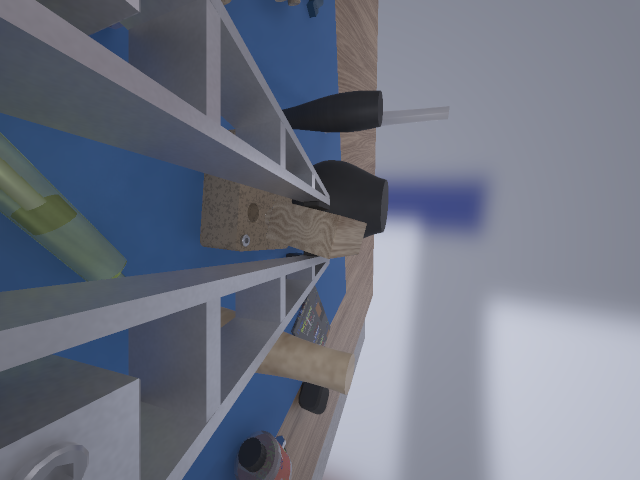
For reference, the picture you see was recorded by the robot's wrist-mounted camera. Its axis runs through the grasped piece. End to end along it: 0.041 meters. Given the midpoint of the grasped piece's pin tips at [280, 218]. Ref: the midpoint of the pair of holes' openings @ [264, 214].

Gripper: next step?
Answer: Tilt the grasped piece's tail end 10.2 deg toward the top of the picture and 4.1 deg to the far side, pivoting on its leading end. Shift the grasped piece 1.7 mm toward the top of the picture and 1.2 mm to the far side. Then guide it straight in.
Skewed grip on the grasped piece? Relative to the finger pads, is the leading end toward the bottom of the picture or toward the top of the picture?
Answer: Up
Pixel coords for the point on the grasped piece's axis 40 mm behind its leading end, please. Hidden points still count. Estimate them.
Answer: [348, 237]
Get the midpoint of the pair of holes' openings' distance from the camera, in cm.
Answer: 14.3 cm
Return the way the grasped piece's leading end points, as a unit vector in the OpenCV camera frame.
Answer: [-0.87, -0.26, 0.41]
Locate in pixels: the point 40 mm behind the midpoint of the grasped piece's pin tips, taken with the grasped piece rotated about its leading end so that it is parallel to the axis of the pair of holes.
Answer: [352, 223]
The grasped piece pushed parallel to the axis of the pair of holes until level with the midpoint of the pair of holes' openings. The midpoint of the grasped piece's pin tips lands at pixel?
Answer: [263, 217]
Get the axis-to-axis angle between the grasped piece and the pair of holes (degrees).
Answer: 11.0 deg
